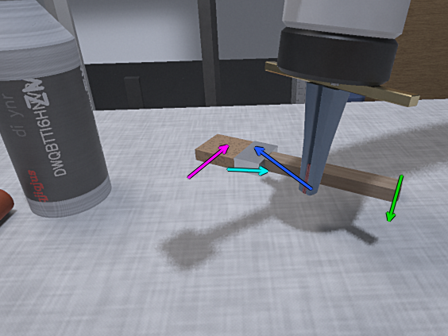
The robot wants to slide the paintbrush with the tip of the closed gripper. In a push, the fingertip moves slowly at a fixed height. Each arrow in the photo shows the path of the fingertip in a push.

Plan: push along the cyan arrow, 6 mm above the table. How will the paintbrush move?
It slides along with almost no turn.
